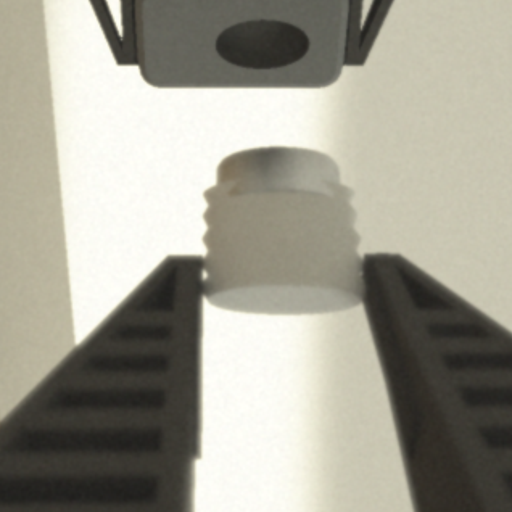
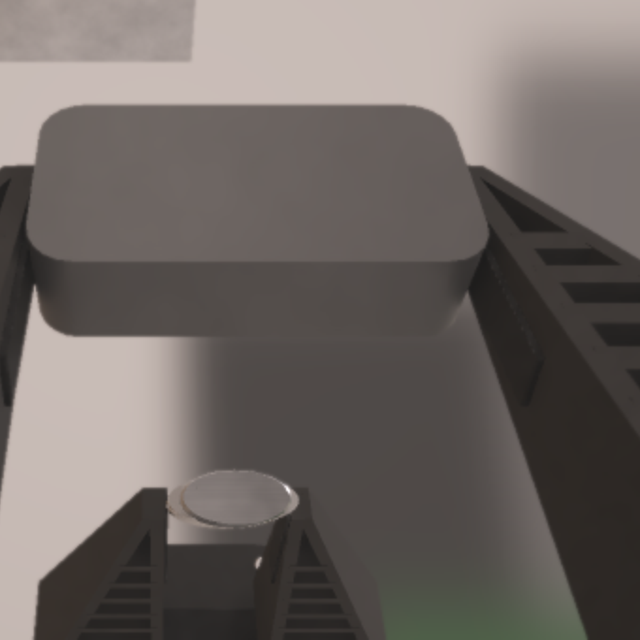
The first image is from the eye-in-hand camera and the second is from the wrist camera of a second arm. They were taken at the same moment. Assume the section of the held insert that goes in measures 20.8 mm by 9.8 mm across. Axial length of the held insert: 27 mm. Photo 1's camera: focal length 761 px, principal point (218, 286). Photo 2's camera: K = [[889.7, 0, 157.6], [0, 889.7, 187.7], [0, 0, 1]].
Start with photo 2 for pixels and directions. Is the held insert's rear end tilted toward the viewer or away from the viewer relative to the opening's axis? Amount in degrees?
away, 20.5°
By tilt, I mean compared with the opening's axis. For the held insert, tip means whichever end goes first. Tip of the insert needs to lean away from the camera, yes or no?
Yes
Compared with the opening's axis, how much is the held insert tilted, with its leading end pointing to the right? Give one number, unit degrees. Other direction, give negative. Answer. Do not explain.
4.9
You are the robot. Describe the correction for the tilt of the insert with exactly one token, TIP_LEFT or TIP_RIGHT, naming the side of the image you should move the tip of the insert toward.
TIP_LEFT
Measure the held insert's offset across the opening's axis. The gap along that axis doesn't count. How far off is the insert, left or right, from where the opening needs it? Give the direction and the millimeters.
1 mm left
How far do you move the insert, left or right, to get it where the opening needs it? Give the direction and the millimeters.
1 mm right
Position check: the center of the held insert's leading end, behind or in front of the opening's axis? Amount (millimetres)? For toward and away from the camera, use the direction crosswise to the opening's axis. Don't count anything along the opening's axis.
in front, 1 mm
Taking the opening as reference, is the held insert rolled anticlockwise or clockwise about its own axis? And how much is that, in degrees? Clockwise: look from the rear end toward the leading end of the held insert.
0.0°
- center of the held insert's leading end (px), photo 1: (277, 165)
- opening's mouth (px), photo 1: (262, 44)
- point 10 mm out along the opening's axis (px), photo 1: (265, 58)
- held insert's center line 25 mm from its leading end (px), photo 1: (283, 288)
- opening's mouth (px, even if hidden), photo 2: (281, 256)
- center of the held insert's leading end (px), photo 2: (236, 497)
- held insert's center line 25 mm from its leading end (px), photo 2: (225, 505)
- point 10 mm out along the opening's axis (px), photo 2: (274, 302)
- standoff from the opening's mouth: 68 mm
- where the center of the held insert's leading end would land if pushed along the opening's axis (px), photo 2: (269, 261)
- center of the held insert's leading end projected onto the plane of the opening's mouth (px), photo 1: (256, 41)
